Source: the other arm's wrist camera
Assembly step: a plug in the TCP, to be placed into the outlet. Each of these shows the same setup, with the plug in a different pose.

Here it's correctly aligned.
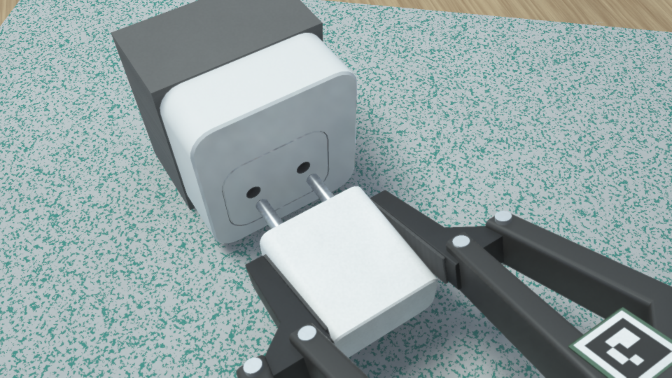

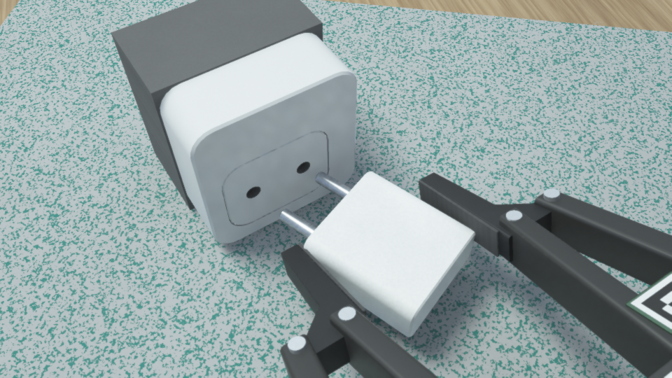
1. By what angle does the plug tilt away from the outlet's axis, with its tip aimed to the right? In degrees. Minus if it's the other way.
-19

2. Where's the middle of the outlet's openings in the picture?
[278, 179]

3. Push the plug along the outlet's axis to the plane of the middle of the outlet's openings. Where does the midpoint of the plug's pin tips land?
[291, 182]

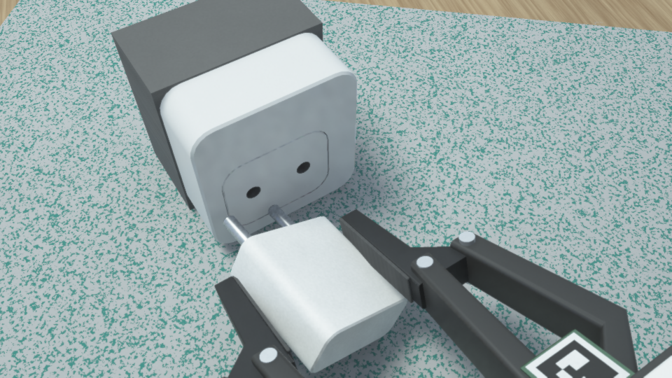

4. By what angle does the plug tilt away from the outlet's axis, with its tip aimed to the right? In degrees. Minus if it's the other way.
-7

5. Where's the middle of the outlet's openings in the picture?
[278, 179]

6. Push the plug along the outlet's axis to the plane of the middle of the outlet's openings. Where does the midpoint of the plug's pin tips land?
[247, 209]

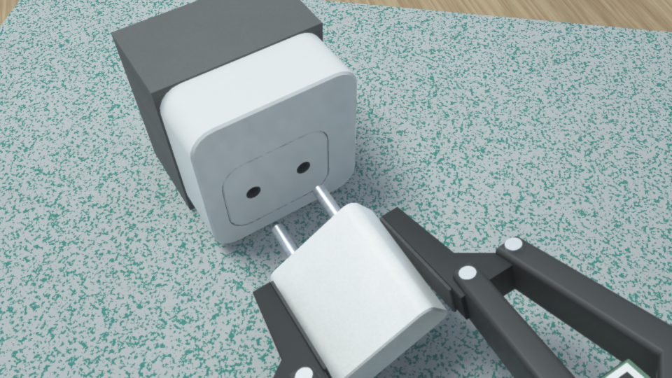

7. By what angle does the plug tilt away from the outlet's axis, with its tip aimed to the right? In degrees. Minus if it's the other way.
+3

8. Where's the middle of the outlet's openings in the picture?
[278, 179]

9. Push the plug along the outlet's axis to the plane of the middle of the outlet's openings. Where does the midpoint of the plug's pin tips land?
[279, 184]

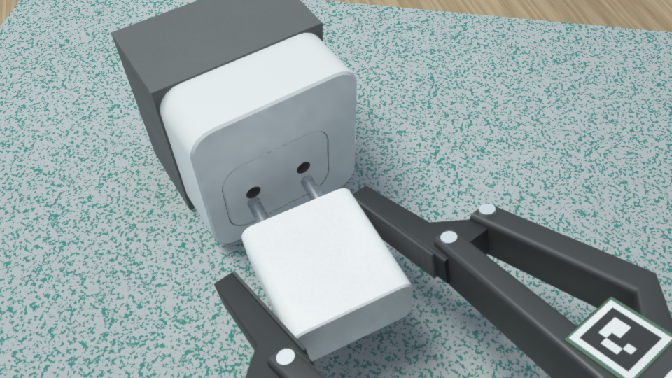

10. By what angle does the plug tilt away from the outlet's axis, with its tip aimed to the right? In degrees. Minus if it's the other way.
+6

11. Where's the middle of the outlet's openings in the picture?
[278, 179]

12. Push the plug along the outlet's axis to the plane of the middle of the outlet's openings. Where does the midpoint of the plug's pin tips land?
[275, 183]

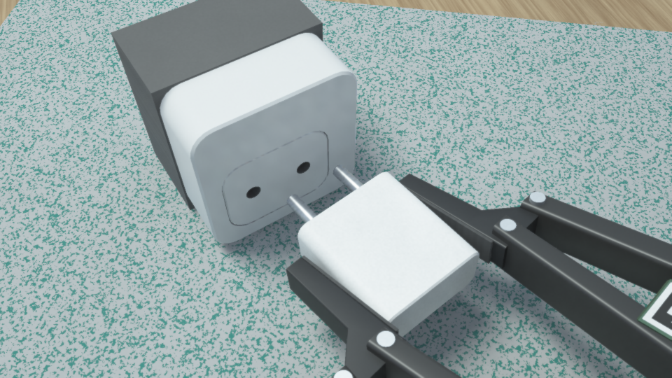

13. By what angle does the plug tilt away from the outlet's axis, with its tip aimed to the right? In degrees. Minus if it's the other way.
-6

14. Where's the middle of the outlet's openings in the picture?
[278, 179]

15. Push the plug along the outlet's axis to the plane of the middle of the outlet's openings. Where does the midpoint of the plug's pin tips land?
[302, 168]

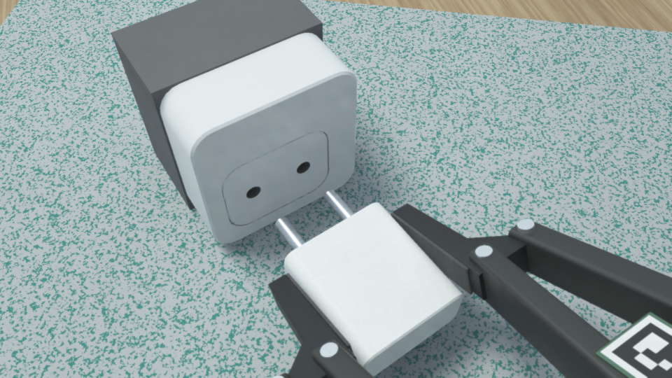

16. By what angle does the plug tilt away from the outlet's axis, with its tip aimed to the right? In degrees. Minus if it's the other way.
-2

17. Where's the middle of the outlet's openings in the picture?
[278, 179]

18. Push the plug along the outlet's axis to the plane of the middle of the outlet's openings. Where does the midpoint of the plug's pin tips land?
[286, 183]

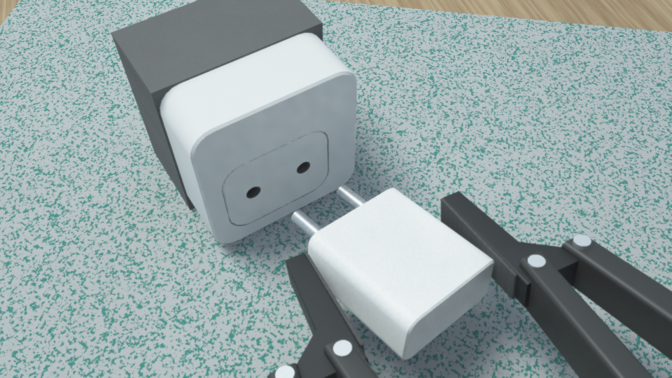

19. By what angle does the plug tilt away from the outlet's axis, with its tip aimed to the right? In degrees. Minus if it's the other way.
-11

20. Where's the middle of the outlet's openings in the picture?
[278, 179]

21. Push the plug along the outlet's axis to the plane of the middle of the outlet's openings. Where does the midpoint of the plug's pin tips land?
[294, 171]
